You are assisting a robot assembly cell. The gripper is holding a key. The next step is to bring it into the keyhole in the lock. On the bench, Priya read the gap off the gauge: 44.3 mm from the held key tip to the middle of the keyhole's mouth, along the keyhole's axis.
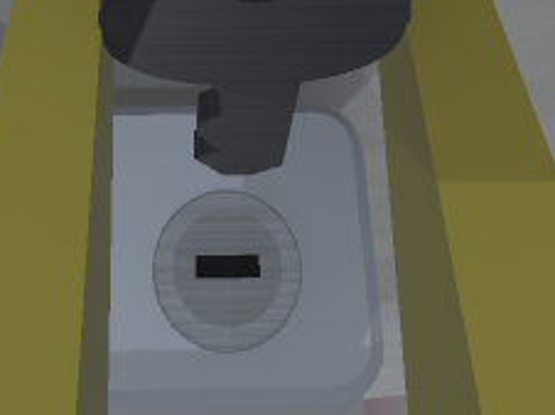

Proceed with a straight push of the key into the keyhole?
Yes. It's lined up and straight, so slide it straight in.

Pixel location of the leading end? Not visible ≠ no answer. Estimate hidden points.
[236, 162]

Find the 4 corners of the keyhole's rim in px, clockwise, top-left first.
[194, 255], [259, 254], [260, 277], [195, 278]

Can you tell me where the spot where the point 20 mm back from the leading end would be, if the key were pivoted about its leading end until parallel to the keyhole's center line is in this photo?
[243, 83]

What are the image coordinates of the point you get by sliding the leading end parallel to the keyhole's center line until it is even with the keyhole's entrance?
[226, 267]
